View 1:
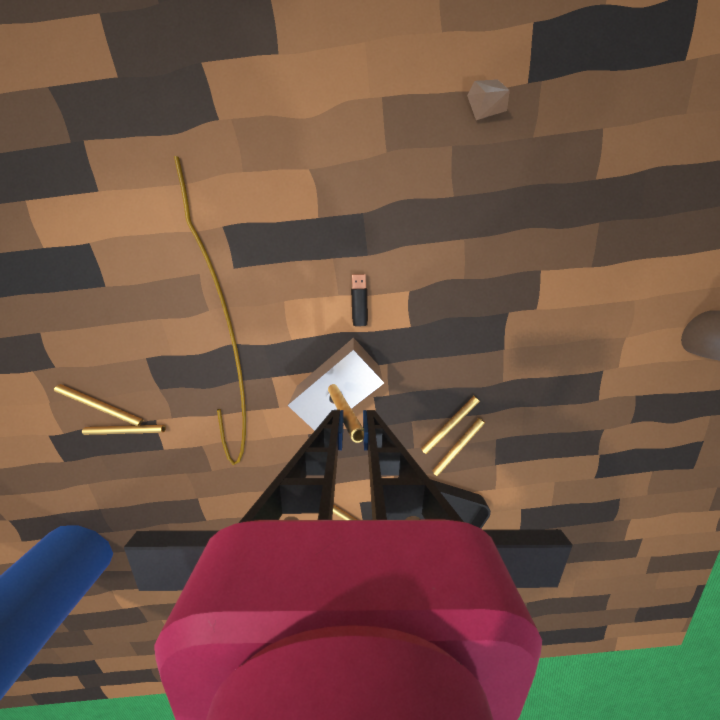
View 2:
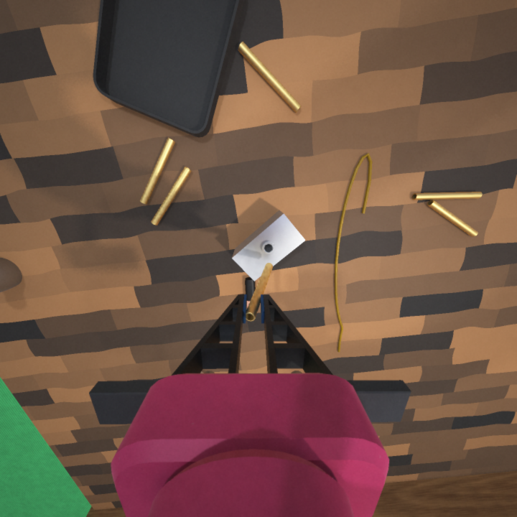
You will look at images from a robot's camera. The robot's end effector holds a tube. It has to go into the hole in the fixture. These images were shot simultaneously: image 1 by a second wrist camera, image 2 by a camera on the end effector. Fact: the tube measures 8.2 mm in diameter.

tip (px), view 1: (333, 388)
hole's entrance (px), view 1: (334, 398)
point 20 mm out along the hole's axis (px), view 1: (333, 409)
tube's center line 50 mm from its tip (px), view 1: (346, 412)
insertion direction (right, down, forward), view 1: [-0.02, -0.32, 0.95]
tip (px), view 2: (269, 266)
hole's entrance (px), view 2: (268, 248)
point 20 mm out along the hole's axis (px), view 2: (269, 253)
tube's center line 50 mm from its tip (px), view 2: (259, 292)
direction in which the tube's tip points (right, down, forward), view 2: [0.22, -0.42, 0.88]
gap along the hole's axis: 14.8 mm
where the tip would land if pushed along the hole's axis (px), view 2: (268, 261)
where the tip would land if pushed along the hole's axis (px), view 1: (334, 381)
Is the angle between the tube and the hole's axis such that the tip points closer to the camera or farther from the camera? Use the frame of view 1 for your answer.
farther
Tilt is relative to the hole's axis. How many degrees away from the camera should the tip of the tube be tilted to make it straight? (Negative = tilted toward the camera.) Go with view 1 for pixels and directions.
-9°
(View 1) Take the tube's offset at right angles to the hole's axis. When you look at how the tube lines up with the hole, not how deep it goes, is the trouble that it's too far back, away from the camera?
No
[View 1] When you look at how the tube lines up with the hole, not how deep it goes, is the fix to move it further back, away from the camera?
Yes
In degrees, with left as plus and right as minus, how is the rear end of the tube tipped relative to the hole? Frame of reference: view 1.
-12°
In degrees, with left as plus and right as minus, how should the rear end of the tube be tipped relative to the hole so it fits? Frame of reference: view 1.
+12°
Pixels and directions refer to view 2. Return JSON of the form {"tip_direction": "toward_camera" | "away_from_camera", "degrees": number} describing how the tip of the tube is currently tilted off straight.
{"tip_direction": "toward_camera", "degrees": 4}
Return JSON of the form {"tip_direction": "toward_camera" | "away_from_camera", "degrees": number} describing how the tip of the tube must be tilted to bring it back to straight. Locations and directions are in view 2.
{"tip_direction": "away_from_camera", "degrees": 4}
